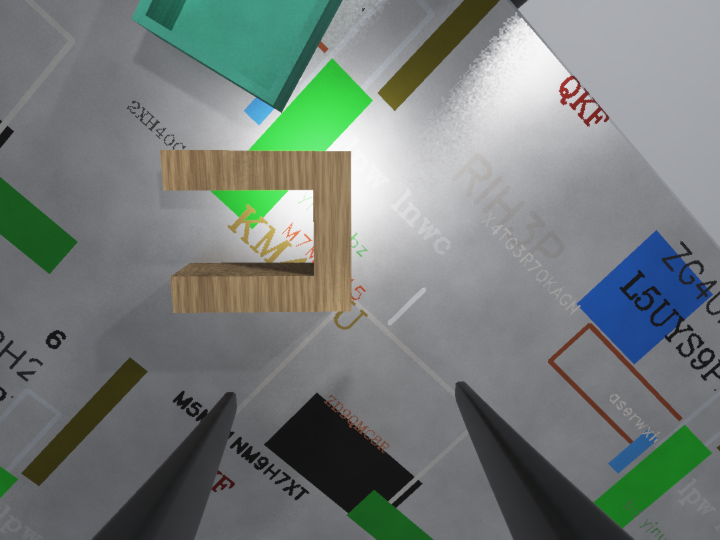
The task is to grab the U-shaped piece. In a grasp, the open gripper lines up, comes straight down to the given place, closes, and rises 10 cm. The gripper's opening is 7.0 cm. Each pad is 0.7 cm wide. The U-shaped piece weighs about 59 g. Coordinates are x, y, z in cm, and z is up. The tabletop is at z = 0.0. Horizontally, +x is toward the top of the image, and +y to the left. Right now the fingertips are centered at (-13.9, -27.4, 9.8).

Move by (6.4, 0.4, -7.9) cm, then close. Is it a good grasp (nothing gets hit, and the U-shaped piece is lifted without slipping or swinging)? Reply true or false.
false
